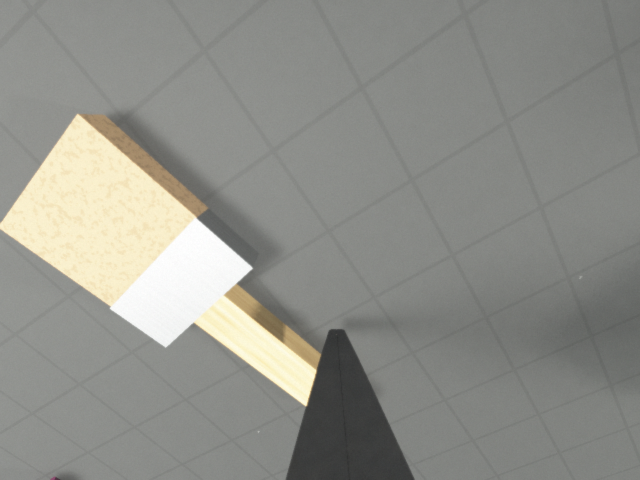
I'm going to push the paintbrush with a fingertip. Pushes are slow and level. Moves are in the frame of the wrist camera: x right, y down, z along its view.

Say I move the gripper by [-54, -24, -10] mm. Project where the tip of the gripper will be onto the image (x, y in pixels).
[201, 281]

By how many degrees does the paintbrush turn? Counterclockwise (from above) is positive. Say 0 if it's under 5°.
0

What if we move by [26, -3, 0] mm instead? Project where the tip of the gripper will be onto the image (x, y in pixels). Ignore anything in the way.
[397, 327]
